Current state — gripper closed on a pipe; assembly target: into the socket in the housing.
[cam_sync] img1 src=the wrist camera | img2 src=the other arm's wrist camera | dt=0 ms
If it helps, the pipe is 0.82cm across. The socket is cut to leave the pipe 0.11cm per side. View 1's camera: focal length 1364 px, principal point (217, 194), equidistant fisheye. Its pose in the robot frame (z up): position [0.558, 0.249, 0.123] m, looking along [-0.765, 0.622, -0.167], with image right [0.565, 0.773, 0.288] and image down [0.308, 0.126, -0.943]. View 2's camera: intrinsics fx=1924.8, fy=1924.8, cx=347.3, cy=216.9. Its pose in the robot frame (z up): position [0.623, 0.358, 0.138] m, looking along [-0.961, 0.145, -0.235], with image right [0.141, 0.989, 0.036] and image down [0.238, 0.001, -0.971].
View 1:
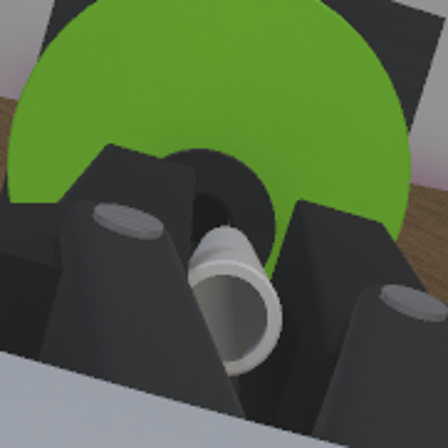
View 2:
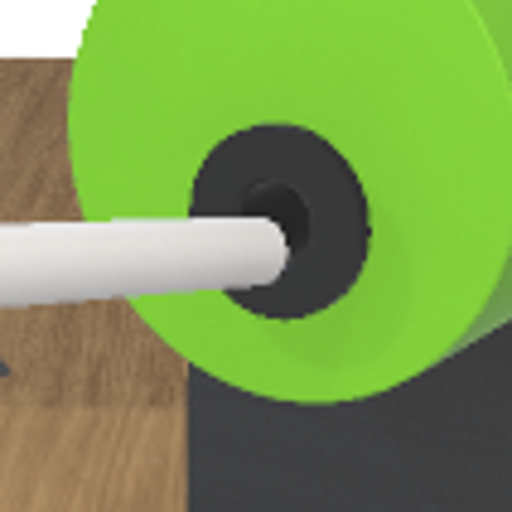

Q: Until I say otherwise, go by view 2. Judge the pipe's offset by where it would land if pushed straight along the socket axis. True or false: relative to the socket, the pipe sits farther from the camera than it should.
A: False
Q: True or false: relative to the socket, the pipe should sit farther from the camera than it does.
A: True
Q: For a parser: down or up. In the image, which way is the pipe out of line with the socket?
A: down
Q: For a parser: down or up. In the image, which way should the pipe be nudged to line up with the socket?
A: up
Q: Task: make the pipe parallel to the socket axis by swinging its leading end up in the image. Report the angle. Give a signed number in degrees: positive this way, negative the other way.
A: 10
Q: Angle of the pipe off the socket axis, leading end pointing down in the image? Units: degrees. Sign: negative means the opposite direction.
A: 10
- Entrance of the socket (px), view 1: (198, 227)
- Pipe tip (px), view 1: (225, 253)
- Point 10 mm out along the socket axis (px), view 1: (197, 240)
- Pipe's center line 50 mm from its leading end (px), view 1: (224, 271)
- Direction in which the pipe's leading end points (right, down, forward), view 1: [0.01, 0.00, 1.00]
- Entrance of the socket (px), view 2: (272, 223)
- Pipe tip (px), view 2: (257, 251)
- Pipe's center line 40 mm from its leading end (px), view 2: (40, 263)
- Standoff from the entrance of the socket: 11 mm
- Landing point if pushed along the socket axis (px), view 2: (304, 232)
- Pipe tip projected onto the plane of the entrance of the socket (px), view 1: (224, 238)
